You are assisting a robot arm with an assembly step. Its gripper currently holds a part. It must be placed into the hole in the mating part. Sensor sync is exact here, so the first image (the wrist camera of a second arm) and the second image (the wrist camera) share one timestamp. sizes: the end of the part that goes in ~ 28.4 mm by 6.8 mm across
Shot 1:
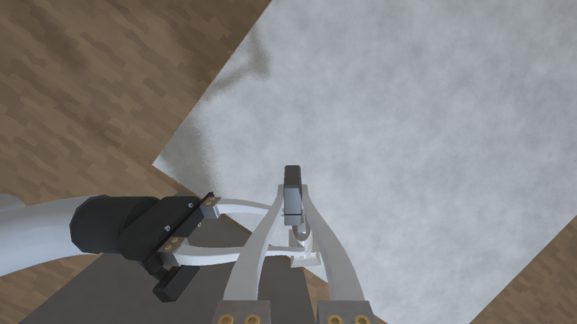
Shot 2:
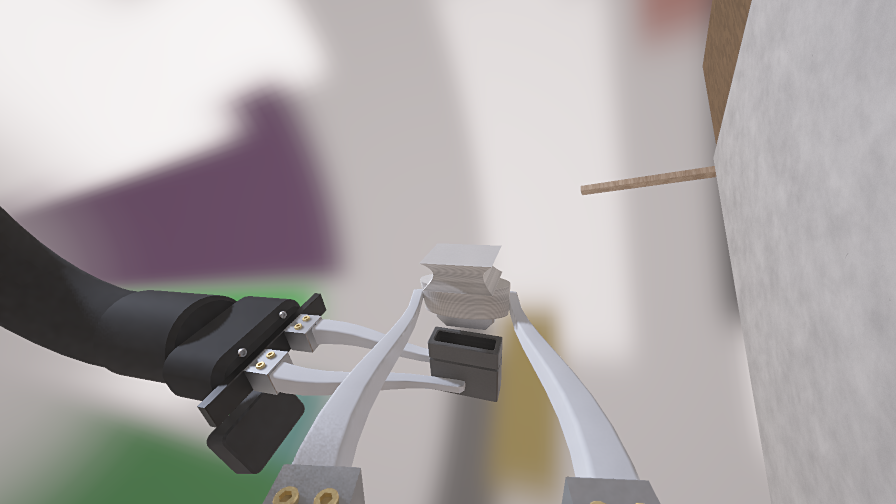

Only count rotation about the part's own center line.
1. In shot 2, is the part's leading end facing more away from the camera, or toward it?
Away
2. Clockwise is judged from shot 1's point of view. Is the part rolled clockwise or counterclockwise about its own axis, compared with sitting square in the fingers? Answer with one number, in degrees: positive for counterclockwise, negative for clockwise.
14.5
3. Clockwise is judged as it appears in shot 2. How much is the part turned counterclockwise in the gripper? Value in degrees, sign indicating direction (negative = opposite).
-14.5
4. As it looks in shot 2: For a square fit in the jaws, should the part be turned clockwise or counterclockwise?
Counterclockwise
